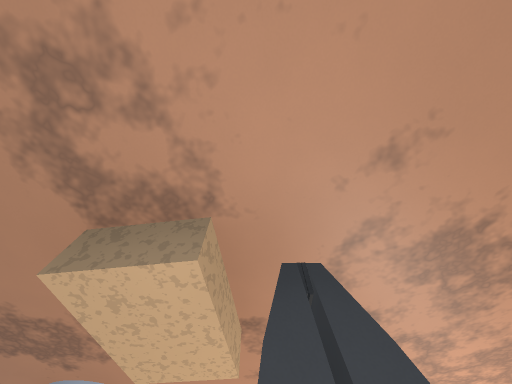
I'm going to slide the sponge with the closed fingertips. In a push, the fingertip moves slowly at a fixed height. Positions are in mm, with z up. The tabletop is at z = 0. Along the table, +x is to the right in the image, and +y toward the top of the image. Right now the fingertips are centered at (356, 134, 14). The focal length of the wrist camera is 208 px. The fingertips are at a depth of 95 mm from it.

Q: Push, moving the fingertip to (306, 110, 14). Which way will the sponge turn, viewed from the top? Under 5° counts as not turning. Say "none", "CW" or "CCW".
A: none

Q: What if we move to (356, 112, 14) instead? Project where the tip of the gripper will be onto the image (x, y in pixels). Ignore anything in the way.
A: (294, 301)
